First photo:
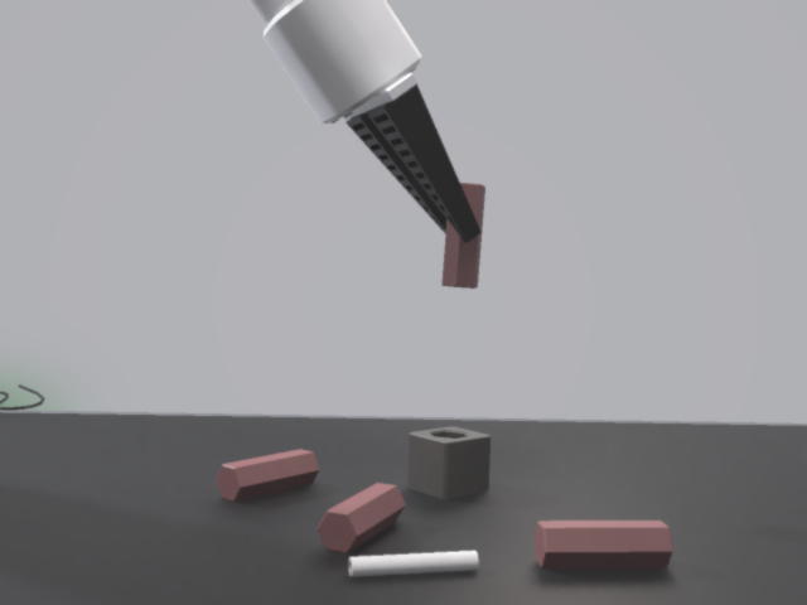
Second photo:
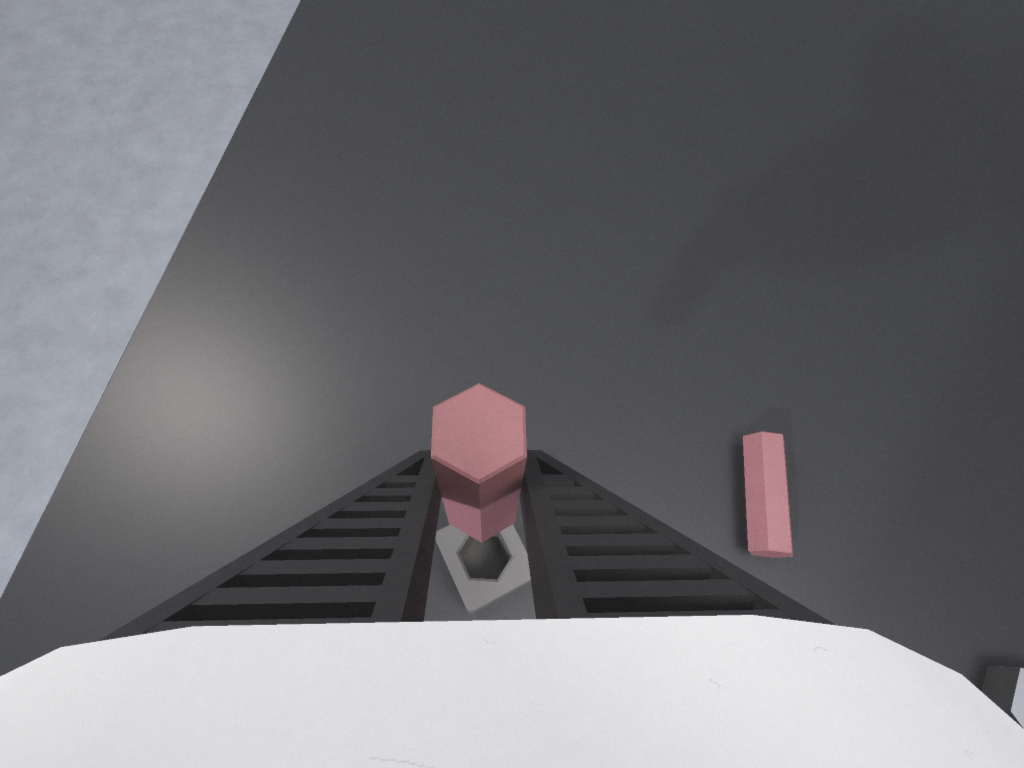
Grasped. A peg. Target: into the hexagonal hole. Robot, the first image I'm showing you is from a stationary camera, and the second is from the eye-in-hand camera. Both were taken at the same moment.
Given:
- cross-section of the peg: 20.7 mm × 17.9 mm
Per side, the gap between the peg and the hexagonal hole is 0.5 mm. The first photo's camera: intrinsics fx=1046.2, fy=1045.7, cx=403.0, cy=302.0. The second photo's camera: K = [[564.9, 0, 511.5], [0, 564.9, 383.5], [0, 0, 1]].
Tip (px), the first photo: [459, 287]
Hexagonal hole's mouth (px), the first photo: [449, 434]
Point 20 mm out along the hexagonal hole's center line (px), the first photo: [451, 398]
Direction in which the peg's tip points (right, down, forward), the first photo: [-0.07, 1.00, 0.05]
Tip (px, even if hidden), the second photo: [482, 505]
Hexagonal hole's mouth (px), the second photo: [485, 553]
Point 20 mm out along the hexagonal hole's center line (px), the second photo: [485, 547]
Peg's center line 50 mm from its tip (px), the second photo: [479, 441]
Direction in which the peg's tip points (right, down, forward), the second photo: [-0.04, 0.45, 0.89]
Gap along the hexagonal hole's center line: 81 mm
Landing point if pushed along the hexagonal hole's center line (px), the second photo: [481, 545]
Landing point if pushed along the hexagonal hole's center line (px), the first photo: [454, 433]
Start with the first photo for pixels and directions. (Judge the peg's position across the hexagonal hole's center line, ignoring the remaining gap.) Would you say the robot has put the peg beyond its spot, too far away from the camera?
Yes
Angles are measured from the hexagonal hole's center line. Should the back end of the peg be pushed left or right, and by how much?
Left, 2.4°
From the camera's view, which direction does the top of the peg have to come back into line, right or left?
Left
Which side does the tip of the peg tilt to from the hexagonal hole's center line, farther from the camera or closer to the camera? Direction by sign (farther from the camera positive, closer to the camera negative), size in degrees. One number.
-1.5
